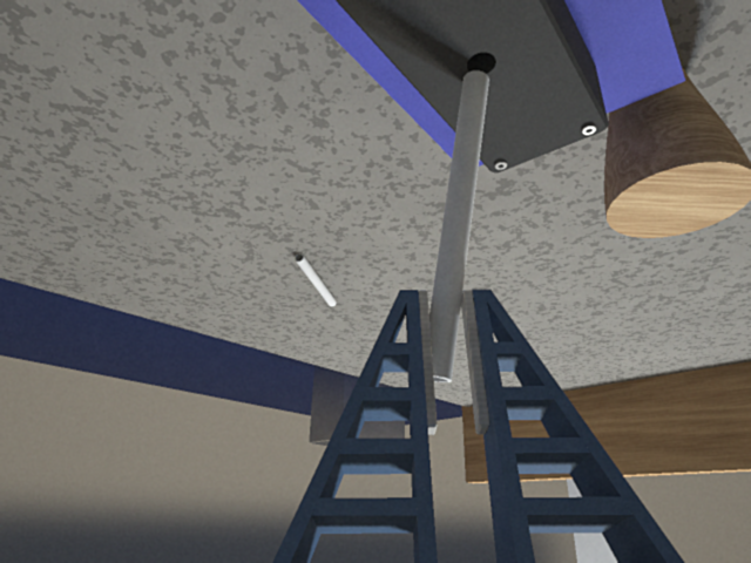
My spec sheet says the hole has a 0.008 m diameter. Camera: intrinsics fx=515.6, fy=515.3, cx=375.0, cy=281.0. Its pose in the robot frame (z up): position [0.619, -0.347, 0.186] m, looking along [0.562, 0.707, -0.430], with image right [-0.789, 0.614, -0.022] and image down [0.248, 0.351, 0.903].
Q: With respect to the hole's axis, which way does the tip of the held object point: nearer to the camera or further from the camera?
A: nearer
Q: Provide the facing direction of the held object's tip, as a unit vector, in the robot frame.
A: [-0.19, 0.00, -0.98]
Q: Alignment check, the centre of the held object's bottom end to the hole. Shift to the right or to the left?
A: right
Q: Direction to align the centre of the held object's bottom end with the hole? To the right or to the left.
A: right
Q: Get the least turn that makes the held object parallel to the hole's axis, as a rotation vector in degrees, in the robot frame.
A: [0, -11, 0]
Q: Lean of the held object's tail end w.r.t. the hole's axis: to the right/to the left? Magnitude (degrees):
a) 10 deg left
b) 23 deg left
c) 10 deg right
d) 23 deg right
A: a
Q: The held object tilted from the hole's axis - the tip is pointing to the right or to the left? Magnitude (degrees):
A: right, 10 deg
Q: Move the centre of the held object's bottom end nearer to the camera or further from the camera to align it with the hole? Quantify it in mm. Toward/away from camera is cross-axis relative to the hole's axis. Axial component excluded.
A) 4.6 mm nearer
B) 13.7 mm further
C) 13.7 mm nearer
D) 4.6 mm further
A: A
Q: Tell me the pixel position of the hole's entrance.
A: (481, 64)
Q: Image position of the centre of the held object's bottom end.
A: (476, 80)
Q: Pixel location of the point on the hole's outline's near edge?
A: (480, 52)
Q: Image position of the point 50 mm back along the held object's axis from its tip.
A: (454, 239)
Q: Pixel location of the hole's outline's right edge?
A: (496, 61)
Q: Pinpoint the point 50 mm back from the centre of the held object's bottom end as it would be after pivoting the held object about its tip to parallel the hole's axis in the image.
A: (489, 231)
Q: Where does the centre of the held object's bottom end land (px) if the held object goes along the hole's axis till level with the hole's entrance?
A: (476, 77)
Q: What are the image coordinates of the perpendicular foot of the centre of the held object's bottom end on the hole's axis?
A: (481, 66)
